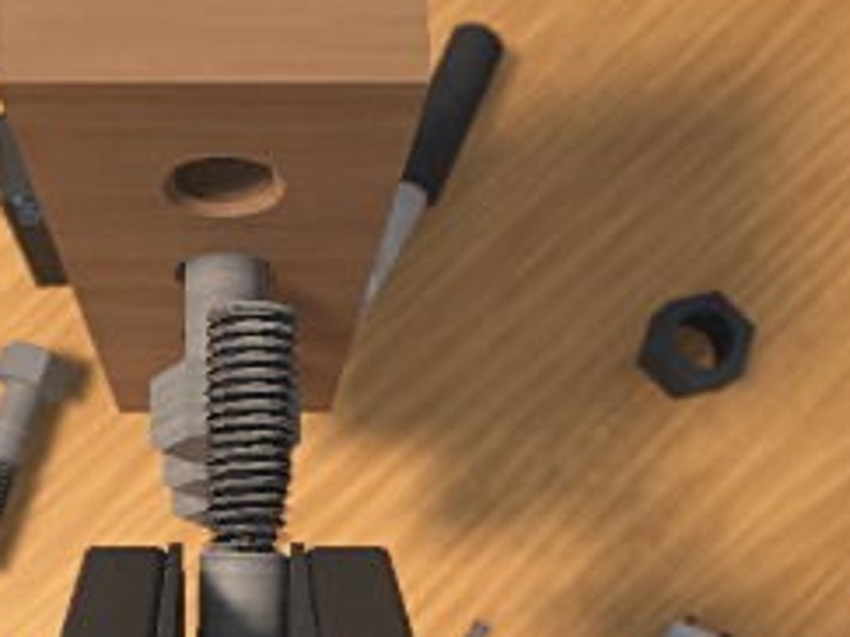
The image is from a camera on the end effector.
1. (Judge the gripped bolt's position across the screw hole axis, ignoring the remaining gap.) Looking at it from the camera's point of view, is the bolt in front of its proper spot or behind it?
behind

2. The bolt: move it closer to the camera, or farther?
Closer

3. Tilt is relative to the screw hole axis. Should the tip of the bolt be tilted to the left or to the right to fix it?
The tip should be tilted to the left.

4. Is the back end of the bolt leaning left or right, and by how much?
Left, 1.8°

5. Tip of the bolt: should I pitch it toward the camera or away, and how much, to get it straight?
Away, 7.6°

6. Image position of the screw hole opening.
[223, 188]

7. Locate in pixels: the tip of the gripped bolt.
[252, 311]

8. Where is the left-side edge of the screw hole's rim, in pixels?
[171, 188]

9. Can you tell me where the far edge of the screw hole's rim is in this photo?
[223, 212]

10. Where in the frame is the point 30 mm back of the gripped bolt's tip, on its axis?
[245, 546]

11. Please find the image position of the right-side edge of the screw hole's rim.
[274, 188]

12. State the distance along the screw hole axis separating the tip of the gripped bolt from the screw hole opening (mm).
13 mm

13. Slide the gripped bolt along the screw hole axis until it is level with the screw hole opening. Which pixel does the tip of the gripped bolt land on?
[252, 216]

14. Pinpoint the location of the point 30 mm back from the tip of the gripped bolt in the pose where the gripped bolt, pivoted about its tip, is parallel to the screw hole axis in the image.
[252, 543]

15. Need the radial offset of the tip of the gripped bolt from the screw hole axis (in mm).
8 mm
